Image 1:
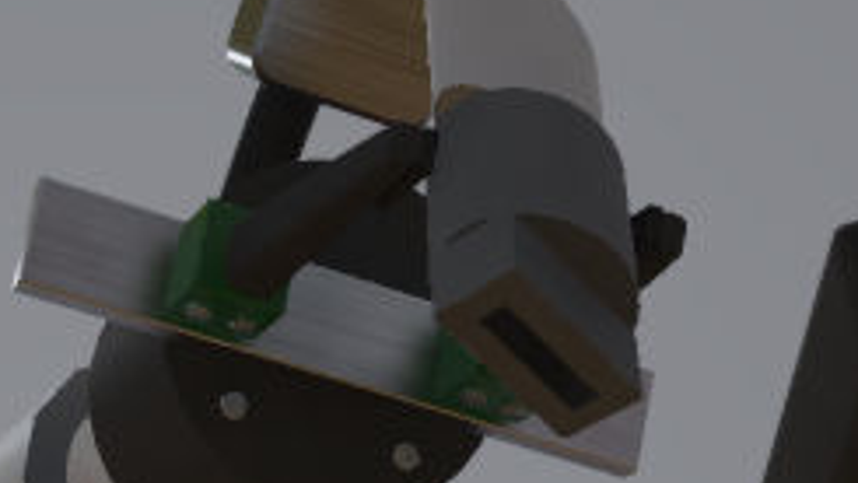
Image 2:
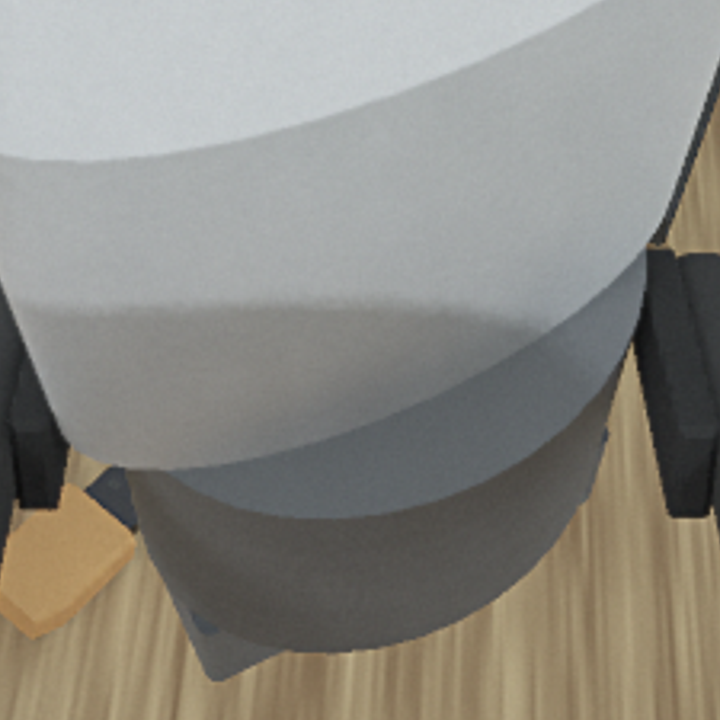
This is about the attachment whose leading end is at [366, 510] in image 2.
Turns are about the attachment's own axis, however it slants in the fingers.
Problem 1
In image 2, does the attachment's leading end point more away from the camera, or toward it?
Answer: Away
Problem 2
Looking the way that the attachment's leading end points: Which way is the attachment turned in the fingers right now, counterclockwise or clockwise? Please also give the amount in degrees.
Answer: Counterclockwise, 27 degrees
